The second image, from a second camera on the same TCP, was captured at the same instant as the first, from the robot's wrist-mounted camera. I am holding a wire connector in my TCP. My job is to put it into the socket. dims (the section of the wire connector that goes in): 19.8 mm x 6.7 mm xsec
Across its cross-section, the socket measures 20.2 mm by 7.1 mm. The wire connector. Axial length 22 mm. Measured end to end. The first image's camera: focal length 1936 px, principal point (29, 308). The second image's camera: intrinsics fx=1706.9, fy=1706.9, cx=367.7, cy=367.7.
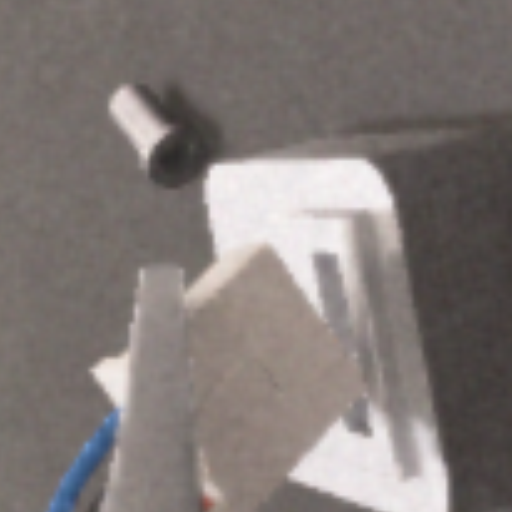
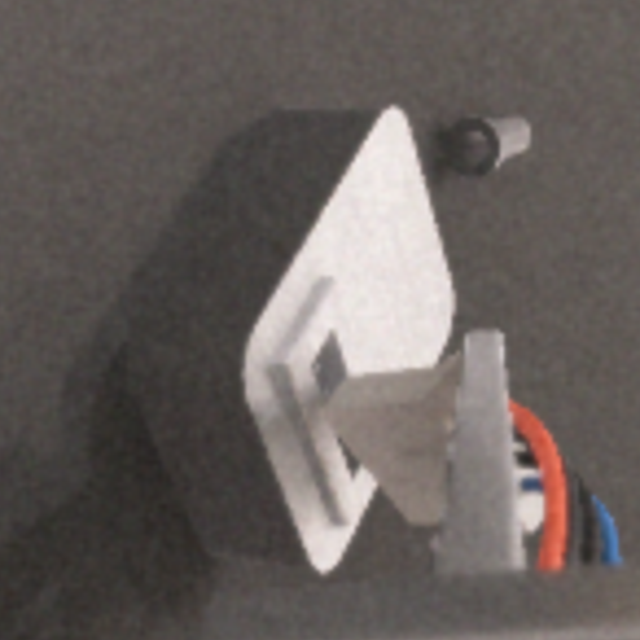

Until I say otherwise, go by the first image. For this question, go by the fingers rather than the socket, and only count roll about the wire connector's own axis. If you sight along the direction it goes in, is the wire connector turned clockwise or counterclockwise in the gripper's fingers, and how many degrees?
Counterclockwise, 22 degrees

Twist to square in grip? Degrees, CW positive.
+22°

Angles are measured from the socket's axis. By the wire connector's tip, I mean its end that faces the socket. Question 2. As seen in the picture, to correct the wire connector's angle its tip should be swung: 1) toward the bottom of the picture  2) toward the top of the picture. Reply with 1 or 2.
1

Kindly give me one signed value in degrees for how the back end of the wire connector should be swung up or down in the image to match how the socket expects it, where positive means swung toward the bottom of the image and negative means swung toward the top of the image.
-27°

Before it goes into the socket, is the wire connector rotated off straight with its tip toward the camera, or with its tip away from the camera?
It's rotated with its tip away from the camera.

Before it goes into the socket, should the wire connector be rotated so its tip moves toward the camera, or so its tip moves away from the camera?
It should be rotated so its tip moves toward the camera.

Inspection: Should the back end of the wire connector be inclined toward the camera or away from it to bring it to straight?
The back end should be inclined 11° away from the camera.

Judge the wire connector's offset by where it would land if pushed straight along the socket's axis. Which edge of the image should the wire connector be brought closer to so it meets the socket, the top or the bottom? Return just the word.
bottom

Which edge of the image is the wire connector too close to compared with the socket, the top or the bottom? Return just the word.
top

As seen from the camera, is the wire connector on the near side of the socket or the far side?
near

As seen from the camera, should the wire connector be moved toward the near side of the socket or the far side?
far
